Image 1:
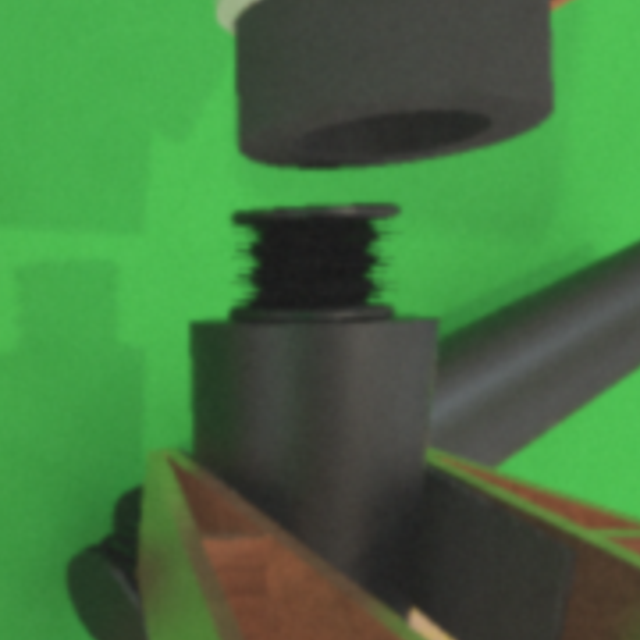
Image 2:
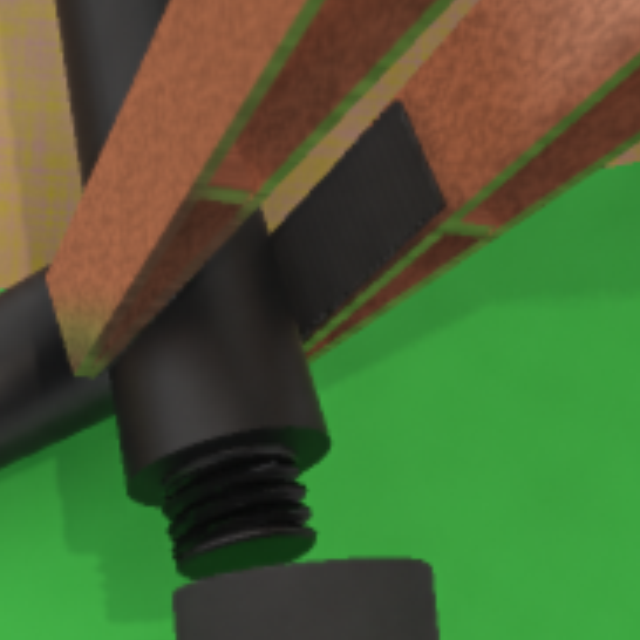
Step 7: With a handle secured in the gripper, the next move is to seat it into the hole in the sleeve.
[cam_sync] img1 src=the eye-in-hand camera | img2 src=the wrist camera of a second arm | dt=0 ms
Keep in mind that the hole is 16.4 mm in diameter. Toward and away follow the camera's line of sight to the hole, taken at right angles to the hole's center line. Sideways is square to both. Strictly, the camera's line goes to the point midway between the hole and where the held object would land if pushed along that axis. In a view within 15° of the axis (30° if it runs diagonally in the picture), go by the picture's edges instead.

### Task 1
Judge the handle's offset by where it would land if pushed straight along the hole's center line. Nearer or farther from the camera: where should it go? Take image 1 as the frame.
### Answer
nearer
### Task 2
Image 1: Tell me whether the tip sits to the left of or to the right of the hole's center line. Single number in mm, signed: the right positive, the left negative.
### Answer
-6.5
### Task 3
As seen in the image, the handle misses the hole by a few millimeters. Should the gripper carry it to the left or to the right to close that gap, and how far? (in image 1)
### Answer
To the right, 6.5 mm
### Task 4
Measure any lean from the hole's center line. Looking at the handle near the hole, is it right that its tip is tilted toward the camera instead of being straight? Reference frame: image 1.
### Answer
Yes
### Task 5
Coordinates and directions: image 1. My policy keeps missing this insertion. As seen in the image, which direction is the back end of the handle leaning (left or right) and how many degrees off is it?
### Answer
Left, 3.4 degrees
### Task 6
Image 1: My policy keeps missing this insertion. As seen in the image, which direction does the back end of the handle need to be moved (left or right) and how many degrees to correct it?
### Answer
Right, 3.4 degrees
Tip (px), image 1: (313, 207)
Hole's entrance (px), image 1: (388, 136)
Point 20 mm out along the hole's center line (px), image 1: (395, 357)
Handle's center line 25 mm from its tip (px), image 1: (305, 460)
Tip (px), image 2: (246, 559)
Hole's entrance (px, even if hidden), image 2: (297, 579)
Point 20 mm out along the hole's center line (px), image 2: (281, 392)
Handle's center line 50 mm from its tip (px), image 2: (161, 170)
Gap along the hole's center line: 4.1 mm
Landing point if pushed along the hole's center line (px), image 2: (249, 595)
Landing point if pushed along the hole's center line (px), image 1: (312, 165)
